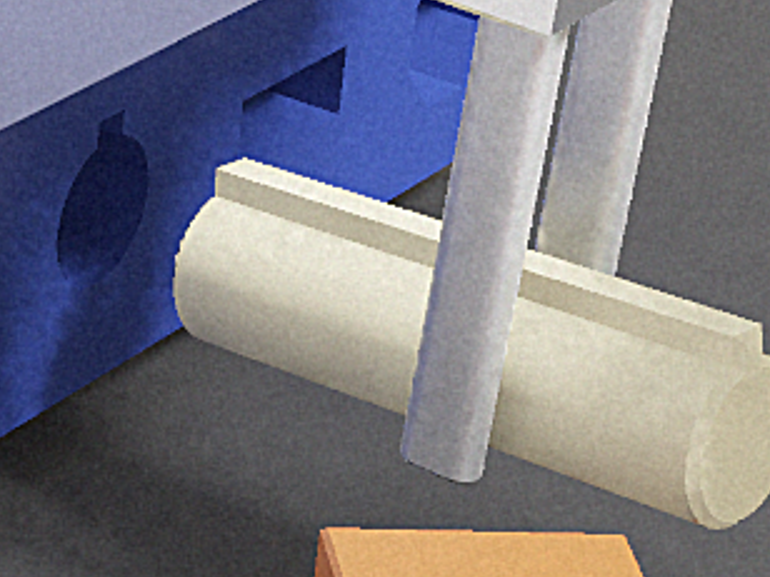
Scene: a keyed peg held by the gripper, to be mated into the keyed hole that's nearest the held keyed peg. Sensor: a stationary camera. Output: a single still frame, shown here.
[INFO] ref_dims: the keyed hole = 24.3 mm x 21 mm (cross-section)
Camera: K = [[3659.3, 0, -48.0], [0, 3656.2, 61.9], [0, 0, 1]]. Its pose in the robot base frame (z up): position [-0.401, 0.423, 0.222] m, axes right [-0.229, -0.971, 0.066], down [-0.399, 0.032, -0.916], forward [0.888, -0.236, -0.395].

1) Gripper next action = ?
Tilt the keyed peg's back end 11° away from the camera, pivoting on its tip. Move the keyed peg 1 mm up in the image and 1 mm away from the camera. Then guide it straight in.
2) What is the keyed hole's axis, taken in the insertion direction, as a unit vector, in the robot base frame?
[0.77, 0.64, 0.00]
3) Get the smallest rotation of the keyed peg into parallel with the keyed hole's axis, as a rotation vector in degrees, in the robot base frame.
[4, -5, 9]
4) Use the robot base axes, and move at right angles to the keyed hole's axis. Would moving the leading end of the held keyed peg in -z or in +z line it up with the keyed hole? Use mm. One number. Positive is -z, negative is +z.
0
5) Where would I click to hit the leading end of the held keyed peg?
(221, 261)
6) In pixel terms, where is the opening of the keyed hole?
(103, 211)
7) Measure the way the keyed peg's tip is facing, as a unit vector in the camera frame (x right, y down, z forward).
[-0.69, -0.22, 0.68]
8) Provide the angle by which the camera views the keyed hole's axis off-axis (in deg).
61°
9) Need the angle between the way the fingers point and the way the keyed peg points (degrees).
81°
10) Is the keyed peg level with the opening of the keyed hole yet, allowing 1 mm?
no
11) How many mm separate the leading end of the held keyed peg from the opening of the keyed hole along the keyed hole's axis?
19 mm
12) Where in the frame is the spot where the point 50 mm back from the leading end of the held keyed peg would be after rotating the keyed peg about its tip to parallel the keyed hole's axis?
(570, 392)
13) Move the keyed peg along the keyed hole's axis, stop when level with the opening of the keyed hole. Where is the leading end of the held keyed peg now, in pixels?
(96, 214)
